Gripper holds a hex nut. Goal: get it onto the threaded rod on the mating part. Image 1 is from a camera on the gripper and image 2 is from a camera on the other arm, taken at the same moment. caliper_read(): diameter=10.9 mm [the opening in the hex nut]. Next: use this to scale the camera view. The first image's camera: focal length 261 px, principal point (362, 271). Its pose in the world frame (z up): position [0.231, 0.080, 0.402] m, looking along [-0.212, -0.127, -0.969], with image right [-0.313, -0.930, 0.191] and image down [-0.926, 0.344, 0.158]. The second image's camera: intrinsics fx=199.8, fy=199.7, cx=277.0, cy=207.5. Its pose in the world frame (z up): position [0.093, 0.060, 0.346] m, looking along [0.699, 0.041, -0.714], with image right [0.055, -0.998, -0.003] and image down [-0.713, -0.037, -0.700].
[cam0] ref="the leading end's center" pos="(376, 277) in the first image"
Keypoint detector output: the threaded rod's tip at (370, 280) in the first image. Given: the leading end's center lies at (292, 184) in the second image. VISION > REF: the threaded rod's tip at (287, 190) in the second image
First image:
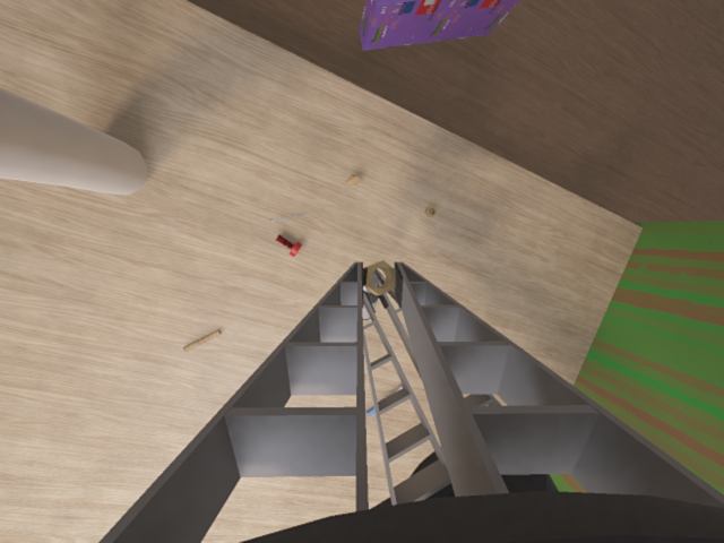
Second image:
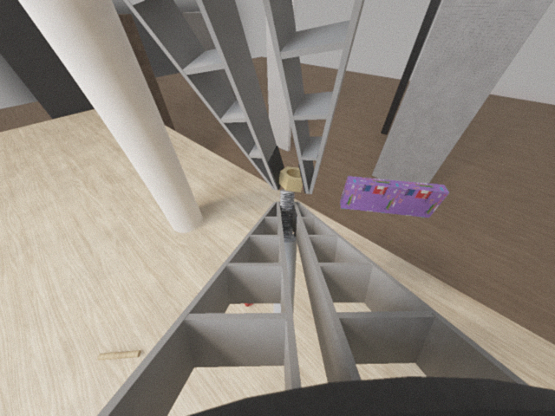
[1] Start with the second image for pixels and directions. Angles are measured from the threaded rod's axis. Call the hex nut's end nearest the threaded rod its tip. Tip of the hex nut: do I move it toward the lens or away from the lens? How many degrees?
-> Toward the lens, 20°
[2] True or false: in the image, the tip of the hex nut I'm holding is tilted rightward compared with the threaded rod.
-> False
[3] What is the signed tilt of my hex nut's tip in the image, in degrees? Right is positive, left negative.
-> -9°
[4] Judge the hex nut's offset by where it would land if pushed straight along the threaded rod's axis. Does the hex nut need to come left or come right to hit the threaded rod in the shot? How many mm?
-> Left, 3.1 mm
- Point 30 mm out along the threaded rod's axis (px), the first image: (372, 262)
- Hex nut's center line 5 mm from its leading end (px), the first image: (379, 277)
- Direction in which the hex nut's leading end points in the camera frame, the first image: [-0.27, 0.03, 0.96]
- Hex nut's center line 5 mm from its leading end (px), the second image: (294, 178)
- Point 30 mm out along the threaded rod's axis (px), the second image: (288, 142)
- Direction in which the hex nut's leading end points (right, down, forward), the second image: [-0.15, 0.78, 0.61]
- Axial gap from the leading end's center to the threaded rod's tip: 4.1 mm
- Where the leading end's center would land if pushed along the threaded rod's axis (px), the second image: (292, 191)
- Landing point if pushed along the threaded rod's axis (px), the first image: (375, 279)
